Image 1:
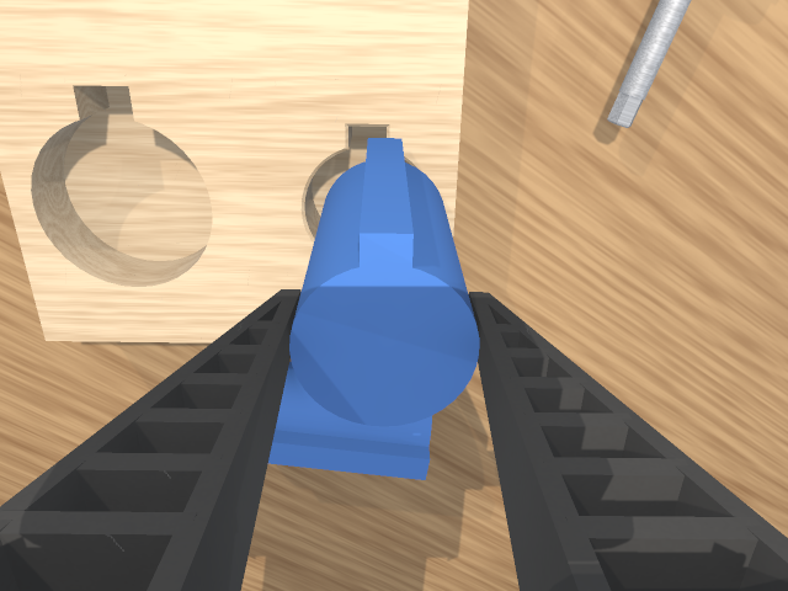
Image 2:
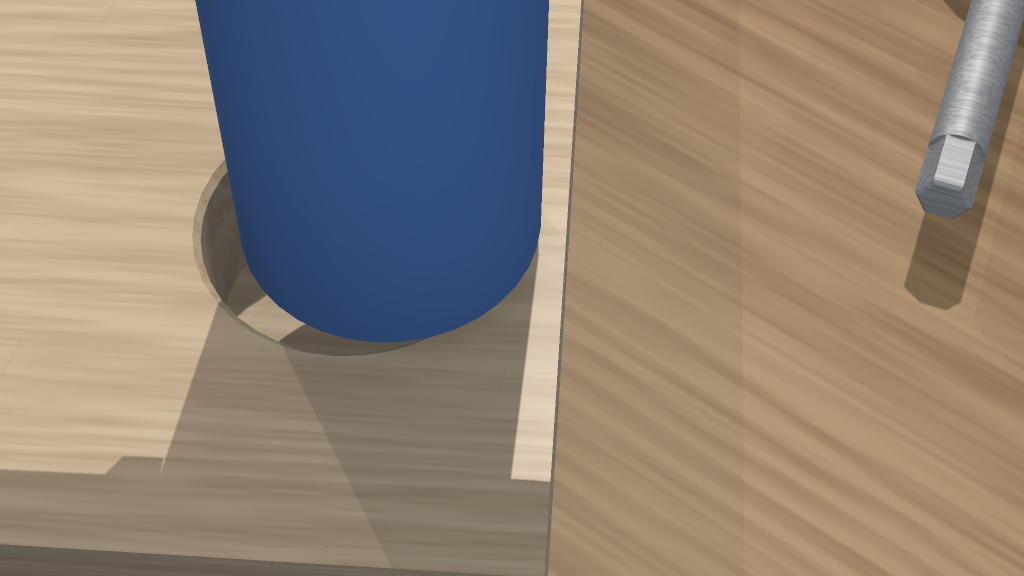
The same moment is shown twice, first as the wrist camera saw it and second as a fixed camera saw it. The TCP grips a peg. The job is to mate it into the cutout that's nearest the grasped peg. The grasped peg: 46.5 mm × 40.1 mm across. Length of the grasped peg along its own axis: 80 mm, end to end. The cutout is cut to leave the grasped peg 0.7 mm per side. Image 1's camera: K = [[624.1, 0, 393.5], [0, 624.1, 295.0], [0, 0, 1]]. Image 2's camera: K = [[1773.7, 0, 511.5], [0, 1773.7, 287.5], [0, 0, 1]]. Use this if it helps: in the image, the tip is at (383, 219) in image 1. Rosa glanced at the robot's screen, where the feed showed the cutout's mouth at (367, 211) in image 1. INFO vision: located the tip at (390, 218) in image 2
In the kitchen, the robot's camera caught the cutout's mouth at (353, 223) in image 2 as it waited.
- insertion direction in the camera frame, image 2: [0.00, 0.59, 0.81]
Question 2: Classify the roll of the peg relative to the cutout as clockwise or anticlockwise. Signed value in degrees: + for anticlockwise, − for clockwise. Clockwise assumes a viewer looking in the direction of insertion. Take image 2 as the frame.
0
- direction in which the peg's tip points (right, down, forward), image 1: [-0.02, -0.45, 0.89]
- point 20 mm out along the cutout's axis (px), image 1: (365, 232)
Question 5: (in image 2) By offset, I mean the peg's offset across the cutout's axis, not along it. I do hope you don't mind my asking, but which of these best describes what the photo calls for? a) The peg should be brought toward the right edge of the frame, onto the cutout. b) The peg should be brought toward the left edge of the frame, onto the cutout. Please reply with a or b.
b
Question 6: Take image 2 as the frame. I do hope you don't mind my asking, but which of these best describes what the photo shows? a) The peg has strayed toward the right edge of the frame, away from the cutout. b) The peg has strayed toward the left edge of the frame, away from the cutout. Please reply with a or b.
a
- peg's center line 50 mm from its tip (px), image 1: (384, 287)
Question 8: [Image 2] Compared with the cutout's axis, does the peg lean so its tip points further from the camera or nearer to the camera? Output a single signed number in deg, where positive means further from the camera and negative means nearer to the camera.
+1
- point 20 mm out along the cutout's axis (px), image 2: (342, 125)
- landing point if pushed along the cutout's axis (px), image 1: (384, 216)
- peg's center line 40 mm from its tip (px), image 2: (374, 4)
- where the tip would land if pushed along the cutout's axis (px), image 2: (392, 234)
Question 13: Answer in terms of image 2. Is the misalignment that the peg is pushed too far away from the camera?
No
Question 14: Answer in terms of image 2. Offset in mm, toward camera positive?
2.7 mm
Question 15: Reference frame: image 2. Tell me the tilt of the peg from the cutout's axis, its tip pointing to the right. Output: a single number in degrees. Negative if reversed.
0
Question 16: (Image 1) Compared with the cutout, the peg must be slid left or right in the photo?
Left
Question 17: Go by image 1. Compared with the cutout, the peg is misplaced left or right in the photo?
Right
